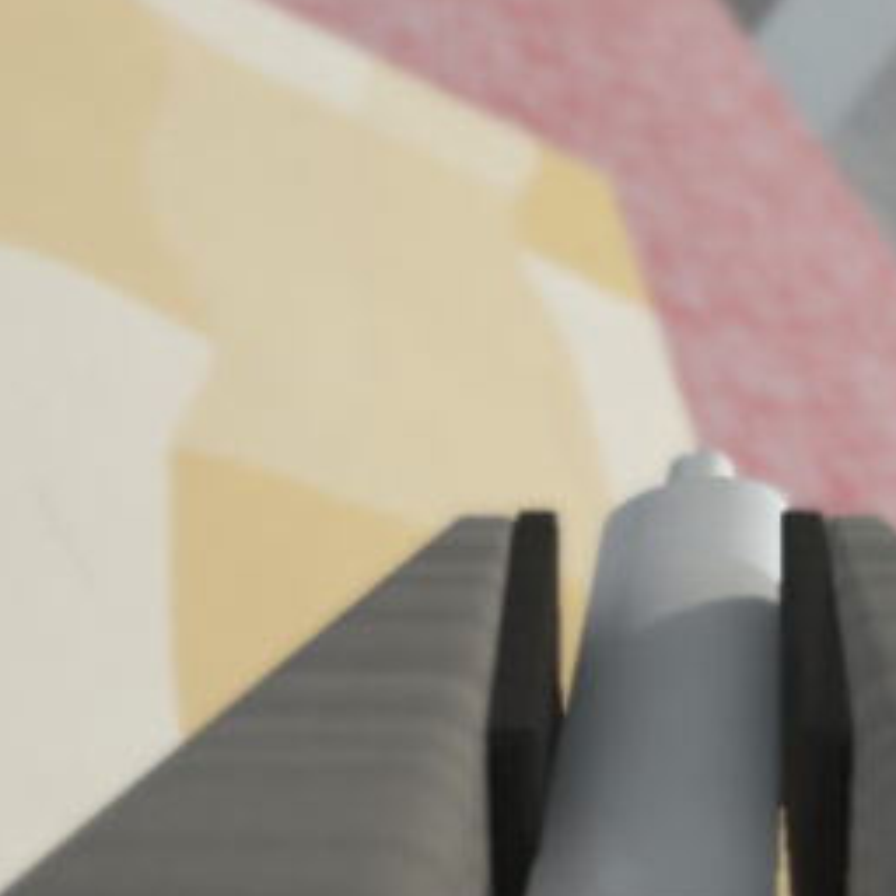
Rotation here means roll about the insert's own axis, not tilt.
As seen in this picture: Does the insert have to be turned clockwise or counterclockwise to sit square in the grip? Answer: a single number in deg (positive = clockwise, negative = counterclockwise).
11
